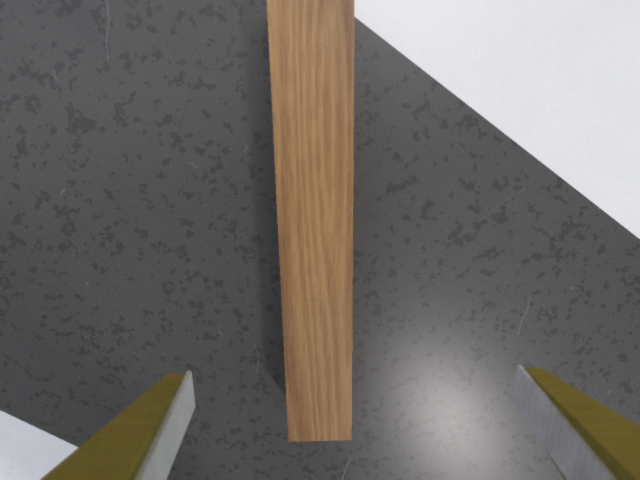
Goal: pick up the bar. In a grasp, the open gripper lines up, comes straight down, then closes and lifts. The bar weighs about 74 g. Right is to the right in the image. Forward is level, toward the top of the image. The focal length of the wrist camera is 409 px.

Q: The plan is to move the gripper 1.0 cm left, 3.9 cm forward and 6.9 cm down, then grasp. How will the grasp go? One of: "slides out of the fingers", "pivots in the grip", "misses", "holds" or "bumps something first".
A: holds
